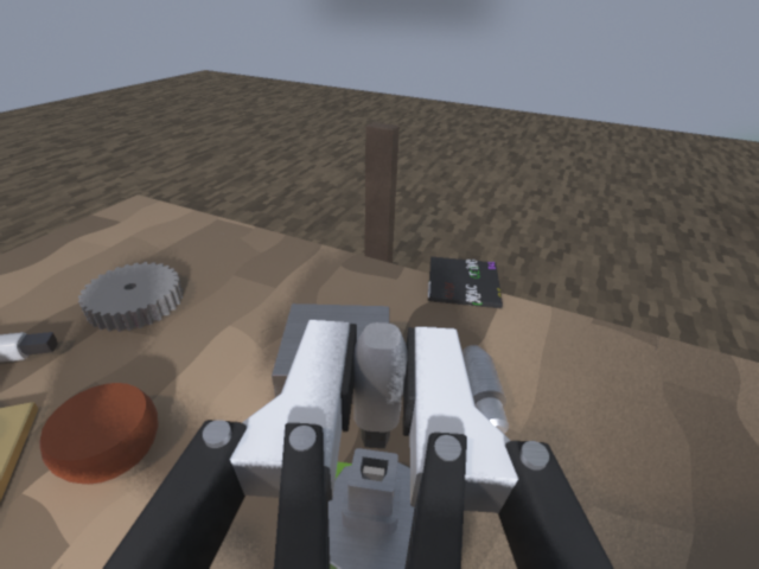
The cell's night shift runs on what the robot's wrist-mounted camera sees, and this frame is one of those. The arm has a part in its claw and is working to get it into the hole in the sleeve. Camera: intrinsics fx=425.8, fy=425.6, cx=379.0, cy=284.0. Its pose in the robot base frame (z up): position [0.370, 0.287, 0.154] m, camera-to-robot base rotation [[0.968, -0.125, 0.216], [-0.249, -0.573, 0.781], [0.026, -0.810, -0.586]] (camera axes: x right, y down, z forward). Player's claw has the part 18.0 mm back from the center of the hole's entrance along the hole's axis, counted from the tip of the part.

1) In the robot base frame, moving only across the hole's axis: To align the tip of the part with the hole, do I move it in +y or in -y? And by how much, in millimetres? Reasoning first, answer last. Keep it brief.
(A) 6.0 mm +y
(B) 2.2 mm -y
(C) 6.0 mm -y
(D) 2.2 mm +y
Move right ≈ 0.0 mm, along [0.96, -0.28, -0.01]
Move away from the camera ≈ 2.3 mm, along [0.28, 0.96, -0.08]
y: 0.0 × -0.28 + 2.3 × 0.96 = 2.2 mm
Answer: D
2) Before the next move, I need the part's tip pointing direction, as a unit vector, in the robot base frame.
[0.01, 0.09, -1.00]
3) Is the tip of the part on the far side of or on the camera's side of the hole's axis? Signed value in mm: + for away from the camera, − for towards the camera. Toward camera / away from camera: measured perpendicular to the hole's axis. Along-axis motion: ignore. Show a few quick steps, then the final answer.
Tip at (375, 436), hole at (373, 469)
Gap along the axis ≈ 18.0 mm
Pushed straight in, it lands at (373, 475)
Its miss has a component of 6.7 px towards the camera
Scale that way ≈ 2.92 px/mm
Offset = 6.7 / 2.92 = 2.3 mm
Answer: -2.3
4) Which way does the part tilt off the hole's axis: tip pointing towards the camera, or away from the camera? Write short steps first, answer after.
Tip at (375, 436)
30 mm back along its center line: (379, 371)
If it were straight, that would be at (379, 355)
The difference has a component of 14.4 px towards the camera
At about 2.81 px/mm, that's 14.4 / 2.81 = 5.1 mm
Its rear end leans asin(5.1 / 30) = 10° that way, so its tip points away from the camera
Answer: away
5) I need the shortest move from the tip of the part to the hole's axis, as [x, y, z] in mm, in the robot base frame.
[0.6, 2.2, -0.2]
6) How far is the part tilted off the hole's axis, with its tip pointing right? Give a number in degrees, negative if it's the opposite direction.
0
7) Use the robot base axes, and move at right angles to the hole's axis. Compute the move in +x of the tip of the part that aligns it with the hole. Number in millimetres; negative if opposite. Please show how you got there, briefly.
Move right ≈ 0.0 mm, along [0.96, -0.28, -0.01]
Move away from the camera ≈ 2.3 mm, along [0.28, 0.96, -0.08]
x: 0.0 × 0.96 + 2.3 × 0.28 = 0.6 mm
Answer: 0.6
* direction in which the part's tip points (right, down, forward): [-0.04, 0.75, 0.66]
